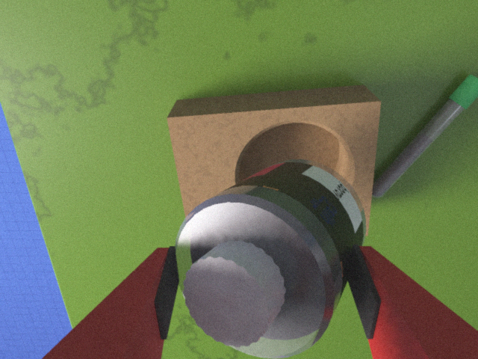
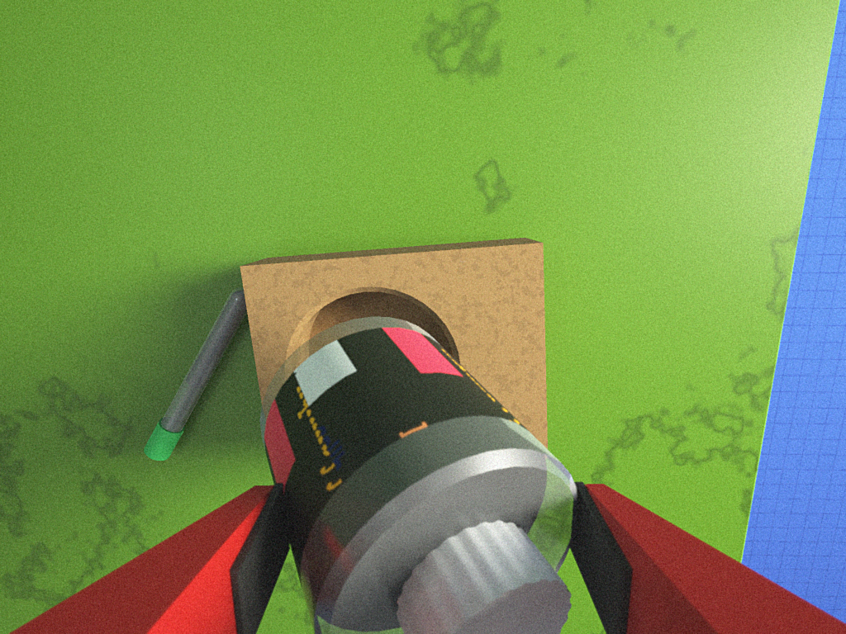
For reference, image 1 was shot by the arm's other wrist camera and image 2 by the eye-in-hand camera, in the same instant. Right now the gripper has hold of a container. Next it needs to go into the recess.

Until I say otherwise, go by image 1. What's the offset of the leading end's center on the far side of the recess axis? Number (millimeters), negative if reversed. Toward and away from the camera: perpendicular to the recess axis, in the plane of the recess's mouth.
3
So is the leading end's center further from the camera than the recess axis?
yes
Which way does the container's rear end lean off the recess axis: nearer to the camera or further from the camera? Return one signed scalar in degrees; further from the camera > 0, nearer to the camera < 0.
-20.0
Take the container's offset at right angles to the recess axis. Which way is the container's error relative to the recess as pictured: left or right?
Left
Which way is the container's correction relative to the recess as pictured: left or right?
Right
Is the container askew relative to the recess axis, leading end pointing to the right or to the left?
right
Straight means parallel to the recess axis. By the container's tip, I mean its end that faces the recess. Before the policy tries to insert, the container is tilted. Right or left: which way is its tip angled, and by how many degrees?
Right, 21.4 degrees
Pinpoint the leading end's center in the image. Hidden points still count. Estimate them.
[302, 219]
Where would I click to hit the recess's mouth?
[294, 176]
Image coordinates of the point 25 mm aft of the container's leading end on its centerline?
[282, 240]
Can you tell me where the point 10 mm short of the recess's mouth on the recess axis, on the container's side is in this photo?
[296, 186]
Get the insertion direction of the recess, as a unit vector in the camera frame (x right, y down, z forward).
[0.02, -0.48, 0.88]
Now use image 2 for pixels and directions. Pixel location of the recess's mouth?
[372, 373]
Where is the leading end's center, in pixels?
[360, 402]
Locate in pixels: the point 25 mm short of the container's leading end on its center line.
[395, 461]
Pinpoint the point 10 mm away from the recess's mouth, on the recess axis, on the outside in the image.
[369, 384]
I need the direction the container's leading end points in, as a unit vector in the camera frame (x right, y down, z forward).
[-0.42, -0.40, 0.81]
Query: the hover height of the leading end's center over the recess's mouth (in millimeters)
33
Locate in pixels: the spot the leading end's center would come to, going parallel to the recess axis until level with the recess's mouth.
[372, 365]
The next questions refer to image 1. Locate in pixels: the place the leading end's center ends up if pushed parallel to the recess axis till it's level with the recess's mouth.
[294, 182]
